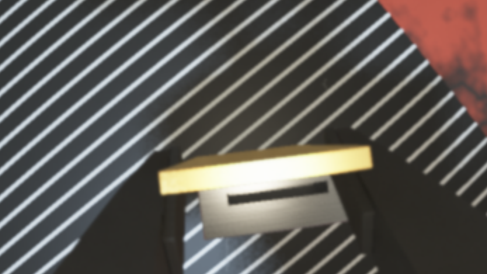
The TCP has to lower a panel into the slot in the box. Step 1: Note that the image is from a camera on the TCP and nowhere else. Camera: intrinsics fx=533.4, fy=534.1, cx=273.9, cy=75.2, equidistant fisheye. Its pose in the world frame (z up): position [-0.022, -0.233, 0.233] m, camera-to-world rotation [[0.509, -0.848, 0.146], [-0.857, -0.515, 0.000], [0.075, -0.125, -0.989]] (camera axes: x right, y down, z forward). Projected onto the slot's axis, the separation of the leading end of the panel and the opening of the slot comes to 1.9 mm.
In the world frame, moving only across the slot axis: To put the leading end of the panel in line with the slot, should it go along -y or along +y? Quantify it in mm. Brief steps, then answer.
Move right ≈ 10.3 mm, along [0.51, -0.86, 0.00]
Move toward the bottom of the picture ≈ 13.0 mm, along [-0.86, -0.51, 0.00]
y: 10.3 × -0.86 + 13.0 × -0.51 = -15.5 mm
=> -y, 15.5 mm

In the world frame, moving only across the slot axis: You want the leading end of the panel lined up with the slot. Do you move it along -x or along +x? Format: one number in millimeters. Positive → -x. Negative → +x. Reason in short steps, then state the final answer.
Move right ≈ 10.3 mm, along [0.51, -0.86, 0.00]
Move toward the bottom of the picture ≈ 13.0 mm, along [-0.86, -0.51, 0.00]
x: 10.3 × 0.51 + 13.0 × -0.86 = -5.9 mm
=> 5.9

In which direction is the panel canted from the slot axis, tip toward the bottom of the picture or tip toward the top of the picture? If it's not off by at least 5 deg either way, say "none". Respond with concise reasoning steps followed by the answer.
Tip at (248, 156)
50 mm back along its center line: (254, 161)
If it were straight, that would be at (254, 161)
The difference has a component of 0.1 px toward the top of the picture
At about 3.99 px/mm, that's 0.1 / 3.99 = 0.0 mm
Its back end leans asin(0.0 / 50) = 0° that way
=> none

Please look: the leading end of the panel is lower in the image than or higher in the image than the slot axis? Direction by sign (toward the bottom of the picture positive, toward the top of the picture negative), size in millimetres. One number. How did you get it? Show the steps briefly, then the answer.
Tip at (248, 156), slot at (278, 193)
Gap along the axis ≈ 1.9 mm
Pushed straight in, it lands at (248, 156)
Its miss has a component of 37.3 px toward the top of the picture
Scale that way ≈ 2.87 px/mm
Offset = 37.3 / 2.87 = 13.0 mm
=> -13.0

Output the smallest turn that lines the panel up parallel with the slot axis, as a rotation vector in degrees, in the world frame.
[0, 0, 0]

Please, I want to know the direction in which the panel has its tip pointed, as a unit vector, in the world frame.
[0.00, 0.00, -1.00]

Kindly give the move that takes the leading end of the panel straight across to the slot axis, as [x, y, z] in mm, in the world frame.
[-5.9, -15.5, 0.0]
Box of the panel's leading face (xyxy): [197, 144, 299, 167]
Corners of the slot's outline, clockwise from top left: (226, 193), (327, 180), (328, 192), (228, 206)
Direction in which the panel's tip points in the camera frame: [-0.08, 0.13, 0.99]
